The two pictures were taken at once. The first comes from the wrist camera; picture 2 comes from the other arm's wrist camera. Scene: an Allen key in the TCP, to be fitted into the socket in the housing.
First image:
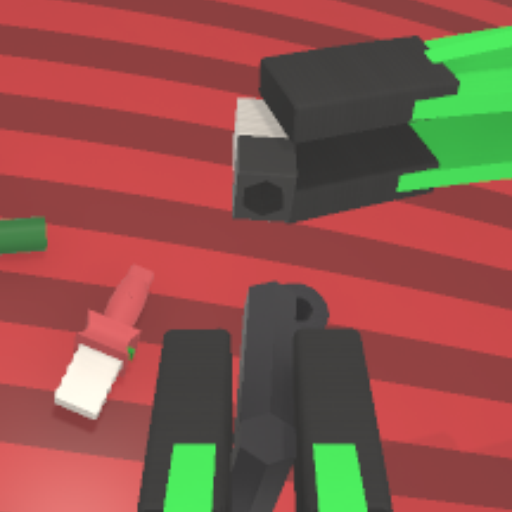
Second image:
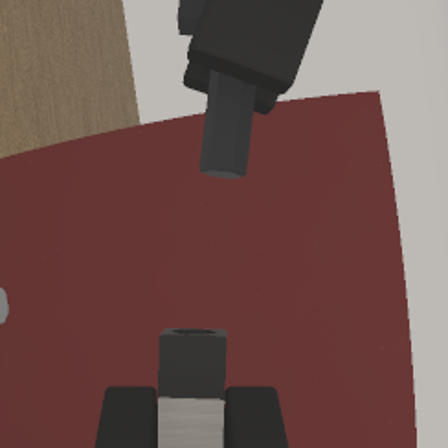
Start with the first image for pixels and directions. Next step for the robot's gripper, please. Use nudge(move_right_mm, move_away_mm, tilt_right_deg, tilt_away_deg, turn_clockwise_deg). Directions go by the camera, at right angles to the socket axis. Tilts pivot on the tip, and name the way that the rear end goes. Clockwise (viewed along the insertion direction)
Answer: nudge(-0.4, 4.3, 3, 6, -6)
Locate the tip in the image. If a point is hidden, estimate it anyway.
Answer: x=270, y=298
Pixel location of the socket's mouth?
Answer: x=264, y=198
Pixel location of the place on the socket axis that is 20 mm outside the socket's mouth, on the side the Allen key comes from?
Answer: x=266, y=277
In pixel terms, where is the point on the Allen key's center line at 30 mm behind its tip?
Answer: x=262, y=451
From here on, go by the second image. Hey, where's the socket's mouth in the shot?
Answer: x=194, y=331
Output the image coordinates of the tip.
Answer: x=222, y=174
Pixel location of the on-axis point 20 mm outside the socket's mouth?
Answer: x=196, y=221
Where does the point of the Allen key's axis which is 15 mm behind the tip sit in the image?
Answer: x=231, y=96
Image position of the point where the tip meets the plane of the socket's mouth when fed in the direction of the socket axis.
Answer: x=218, y=332
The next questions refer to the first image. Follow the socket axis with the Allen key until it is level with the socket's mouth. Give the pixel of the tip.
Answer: x=265, y=180
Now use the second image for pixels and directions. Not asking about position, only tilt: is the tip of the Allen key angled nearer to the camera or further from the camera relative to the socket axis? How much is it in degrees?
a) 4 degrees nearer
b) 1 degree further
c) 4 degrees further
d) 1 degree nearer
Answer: a
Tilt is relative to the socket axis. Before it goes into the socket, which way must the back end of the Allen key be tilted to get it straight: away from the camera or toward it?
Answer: The back end must be tilted 4° toward the camera.
